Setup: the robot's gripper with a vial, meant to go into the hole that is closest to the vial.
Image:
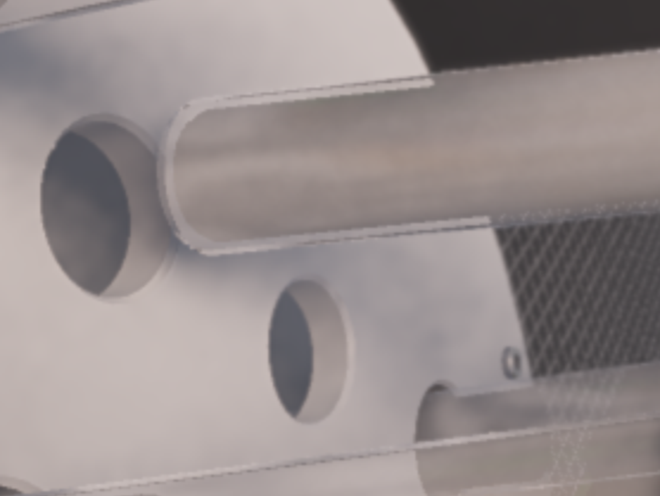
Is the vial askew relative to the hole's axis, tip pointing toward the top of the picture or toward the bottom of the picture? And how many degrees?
4° up

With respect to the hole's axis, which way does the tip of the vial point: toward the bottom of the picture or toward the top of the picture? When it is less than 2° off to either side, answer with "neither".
Up

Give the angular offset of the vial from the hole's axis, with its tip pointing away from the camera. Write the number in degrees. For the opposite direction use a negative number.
-7

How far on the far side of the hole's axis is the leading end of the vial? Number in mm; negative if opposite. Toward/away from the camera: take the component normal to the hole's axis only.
1.5

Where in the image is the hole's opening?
(116, 207)

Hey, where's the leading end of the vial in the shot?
(197, 177)

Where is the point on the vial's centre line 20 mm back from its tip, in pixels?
(426, 154)

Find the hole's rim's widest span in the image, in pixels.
178

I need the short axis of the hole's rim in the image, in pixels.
129

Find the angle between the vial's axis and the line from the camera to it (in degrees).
62

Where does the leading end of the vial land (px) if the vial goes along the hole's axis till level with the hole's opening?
(125, 190)

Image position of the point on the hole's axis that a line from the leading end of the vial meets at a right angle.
(188, 194)

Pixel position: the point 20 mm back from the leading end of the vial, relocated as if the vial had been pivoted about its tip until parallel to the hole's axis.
(412, 138)
